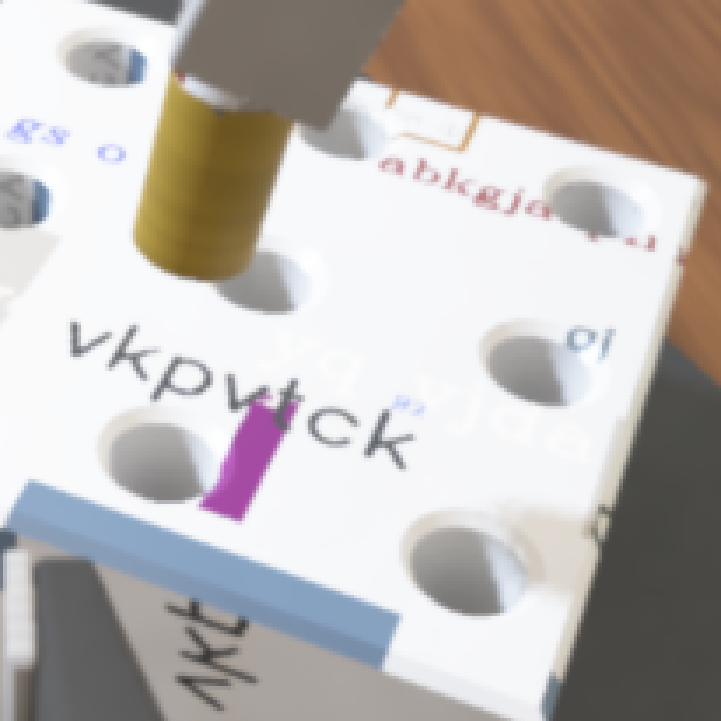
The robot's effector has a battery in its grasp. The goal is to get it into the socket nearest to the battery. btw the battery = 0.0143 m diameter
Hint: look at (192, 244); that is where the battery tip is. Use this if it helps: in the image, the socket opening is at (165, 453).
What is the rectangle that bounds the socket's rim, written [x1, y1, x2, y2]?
[108, 413, 221, 495]
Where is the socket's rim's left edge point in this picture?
(109, 444)
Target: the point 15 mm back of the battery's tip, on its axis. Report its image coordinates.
(222, 134)
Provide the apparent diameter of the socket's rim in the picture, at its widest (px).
114 px
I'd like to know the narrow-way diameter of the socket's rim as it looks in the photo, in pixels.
80 px
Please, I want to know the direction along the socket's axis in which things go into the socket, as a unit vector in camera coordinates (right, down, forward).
[-0.05, 0.64, 0.77]
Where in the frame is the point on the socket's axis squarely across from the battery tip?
(202, 250)
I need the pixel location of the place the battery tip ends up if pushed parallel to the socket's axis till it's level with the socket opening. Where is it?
(156, 448)
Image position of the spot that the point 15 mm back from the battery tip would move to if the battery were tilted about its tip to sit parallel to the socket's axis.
(211, 133)
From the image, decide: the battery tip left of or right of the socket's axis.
Left
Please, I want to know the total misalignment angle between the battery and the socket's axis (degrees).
4°
